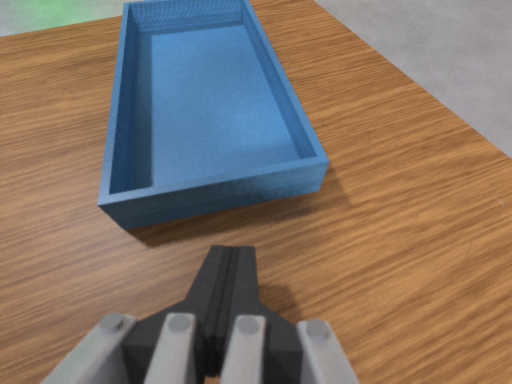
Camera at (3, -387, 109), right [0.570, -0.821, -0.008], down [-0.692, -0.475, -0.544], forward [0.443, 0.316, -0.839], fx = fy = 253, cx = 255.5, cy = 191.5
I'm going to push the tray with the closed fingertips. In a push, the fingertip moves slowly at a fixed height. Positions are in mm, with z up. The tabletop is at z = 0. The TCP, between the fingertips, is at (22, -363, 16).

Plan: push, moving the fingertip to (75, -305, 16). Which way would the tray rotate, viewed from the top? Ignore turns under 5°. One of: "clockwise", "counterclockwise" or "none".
none

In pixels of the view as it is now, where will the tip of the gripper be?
(208, 120)

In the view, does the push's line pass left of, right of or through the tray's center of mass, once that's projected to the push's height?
Through it

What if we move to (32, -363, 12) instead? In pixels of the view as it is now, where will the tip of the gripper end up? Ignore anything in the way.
(249, 244)

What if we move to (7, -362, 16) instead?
(204, 295)
